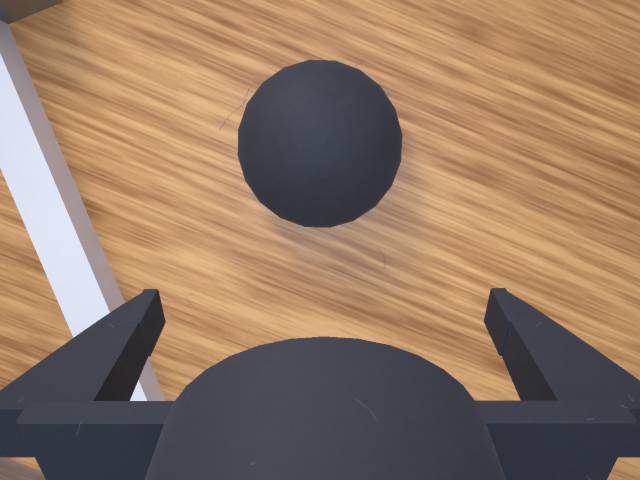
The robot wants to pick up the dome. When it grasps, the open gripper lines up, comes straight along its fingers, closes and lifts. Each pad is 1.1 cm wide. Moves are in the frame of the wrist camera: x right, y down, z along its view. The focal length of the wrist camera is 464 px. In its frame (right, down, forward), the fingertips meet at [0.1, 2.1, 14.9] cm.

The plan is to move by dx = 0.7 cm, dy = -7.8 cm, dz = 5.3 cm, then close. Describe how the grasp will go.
It's held firmly, and lifts cleanly.

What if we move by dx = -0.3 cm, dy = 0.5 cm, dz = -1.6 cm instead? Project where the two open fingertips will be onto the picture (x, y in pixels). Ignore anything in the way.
[134, 331] and [495, 330]

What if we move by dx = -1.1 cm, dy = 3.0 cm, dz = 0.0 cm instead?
[127, 398] and [451, 398]

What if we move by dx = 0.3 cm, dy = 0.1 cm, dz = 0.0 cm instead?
[171, 308] and [494, 307]

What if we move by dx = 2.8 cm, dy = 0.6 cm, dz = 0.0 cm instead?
[250, 325] and [574, 324]

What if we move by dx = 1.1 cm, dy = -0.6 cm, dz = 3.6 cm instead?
[220, 277] and [481, 277]

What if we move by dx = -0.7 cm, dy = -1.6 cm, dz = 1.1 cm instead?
[152, 255] and [454, 254]

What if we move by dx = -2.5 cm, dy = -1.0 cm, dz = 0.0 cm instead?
[86, 274] and [409, 272]
